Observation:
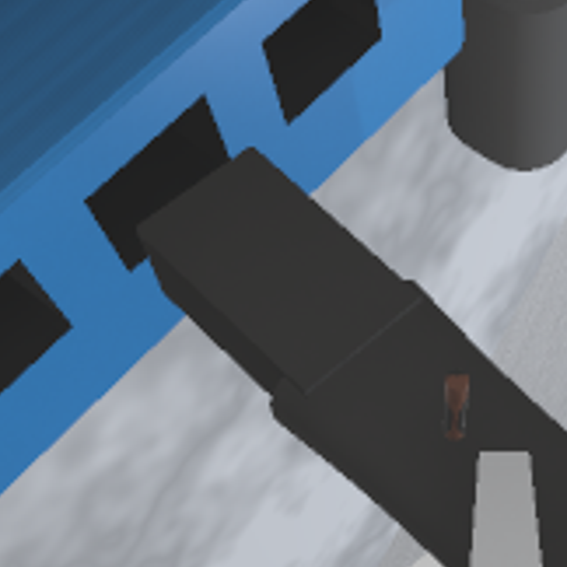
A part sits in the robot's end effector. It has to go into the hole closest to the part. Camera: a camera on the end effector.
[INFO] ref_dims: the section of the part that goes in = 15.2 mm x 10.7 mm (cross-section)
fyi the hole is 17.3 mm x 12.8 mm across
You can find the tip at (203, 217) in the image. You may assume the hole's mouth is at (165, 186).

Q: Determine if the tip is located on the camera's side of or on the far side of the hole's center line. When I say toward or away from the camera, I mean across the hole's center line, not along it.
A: camera's side
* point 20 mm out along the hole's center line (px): (301, 284)
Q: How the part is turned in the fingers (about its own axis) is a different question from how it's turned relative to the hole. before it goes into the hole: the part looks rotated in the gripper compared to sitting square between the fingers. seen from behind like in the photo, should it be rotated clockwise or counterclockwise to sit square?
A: counterclockwise
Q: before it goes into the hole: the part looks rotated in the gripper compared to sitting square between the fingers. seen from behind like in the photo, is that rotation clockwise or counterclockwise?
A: clockwise
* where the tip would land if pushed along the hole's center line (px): (155, 182)
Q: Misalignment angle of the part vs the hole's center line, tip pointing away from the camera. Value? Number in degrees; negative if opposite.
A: -1
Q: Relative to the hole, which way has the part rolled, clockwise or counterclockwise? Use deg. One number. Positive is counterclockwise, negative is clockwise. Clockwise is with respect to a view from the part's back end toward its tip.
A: -4
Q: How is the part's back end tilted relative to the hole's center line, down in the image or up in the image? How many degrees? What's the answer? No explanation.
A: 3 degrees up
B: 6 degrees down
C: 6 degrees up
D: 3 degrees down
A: B
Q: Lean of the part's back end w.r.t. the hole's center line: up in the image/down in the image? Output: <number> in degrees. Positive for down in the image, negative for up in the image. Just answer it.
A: 6
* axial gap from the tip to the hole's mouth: 7.2 mm
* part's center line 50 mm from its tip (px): (547, 537)
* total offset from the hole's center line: 1.7 mm
